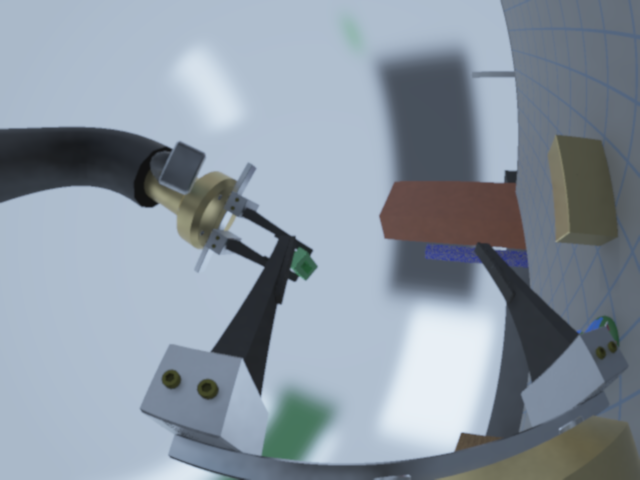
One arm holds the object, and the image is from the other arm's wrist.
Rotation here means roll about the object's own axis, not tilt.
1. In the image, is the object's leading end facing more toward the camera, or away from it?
toward

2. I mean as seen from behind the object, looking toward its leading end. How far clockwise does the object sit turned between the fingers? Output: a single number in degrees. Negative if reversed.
-19

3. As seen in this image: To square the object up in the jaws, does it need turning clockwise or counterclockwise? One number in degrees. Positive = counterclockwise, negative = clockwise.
19
